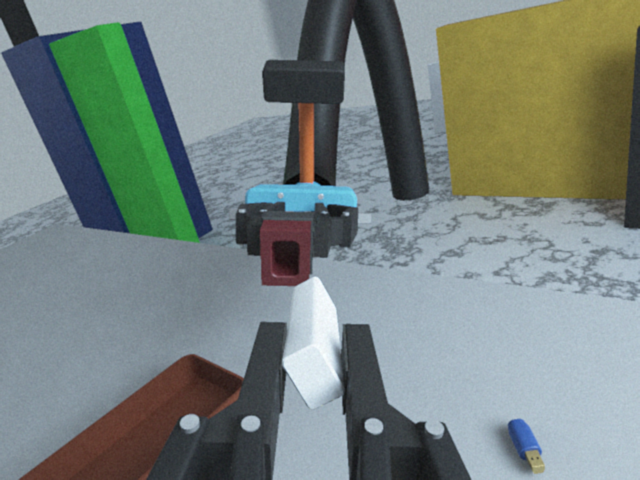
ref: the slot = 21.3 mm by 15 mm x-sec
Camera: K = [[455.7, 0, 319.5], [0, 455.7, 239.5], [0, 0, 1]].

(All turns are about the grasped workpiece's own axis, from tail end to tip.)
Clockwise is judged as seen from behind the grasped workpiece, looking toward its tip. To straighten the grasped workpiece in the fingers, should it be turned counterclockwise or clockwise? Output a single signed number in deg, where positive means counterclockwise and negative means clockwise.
-30

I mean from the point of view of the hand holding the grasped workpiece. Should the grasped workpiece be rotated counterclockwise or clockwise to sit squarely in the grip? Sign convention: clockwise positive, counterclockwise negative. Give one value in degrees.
30

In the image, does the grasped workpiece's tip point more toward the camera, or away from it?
away

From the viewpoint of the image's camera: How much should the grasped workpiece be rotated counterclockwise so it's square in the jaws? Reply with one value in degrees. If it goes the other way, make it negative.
-30

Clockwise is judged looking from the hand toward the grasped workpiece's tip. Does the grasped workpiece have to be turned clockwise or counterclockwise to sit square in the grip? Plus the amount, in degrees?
30° clockwise
